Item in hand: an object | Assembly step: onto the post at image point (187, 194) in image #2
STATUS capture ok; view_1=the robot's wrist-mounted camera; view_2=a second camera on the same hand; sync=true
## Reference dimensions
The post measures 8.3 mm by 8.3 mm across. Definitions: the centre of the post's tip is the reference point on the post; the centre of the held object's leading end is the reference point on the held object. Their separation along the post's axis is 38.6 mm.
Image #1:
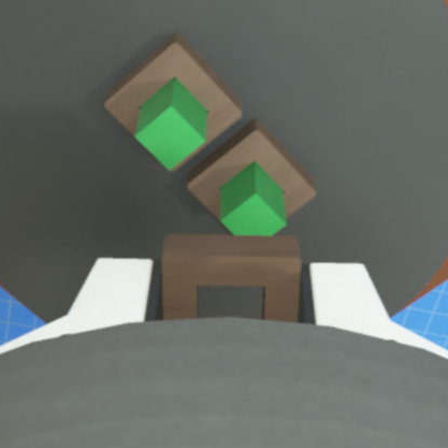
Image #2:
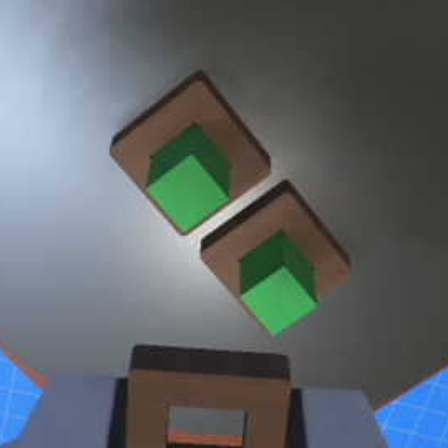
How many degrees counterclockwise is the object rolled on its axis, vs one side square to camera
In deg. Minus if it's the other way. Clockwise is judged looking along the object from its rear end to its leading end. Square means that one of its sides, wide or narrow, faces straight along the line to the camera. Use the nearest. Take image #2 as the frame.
-2
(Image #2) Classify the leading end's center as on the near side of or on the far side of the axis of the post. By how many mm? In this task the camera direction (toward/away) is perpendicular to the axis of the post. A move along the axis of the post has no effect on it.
11.0 mm to the far side
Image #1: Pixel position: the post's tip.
(253, 222)
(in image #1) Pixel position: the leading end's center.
(230, 290)
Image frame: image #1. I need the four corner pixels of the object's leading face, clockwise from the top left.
(164, 232), (299, 235), (291, 342), (166, 341)
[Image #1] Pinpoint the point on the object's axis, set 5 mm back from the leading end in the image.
(230, 310)
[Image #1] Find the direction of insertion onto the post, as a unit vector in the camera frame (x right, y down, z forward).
[-0.05, -0.56, 0.83]
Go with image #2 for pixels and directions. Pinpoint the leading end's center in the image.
(206, 413)
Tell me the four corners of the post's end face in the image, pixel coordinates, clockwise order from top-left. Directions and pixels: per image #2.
(145, 189), (191, 154), (229, 199), (183, 232)
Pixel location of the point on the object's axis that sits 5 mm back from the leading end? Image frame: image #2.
(205, 437)
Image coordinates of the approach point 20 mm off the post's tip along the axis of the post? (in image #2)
(181, 256)
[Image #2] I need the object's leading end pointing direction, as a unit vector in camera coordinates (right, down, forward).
[-0.02, -0.56, 0.83]
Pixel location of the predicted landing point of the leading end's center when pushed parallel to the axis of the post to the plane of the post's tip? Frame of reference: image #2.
(213, 267)
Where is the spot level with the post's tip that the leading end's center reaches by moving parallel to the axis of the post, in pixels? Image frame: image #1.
(230, 166)
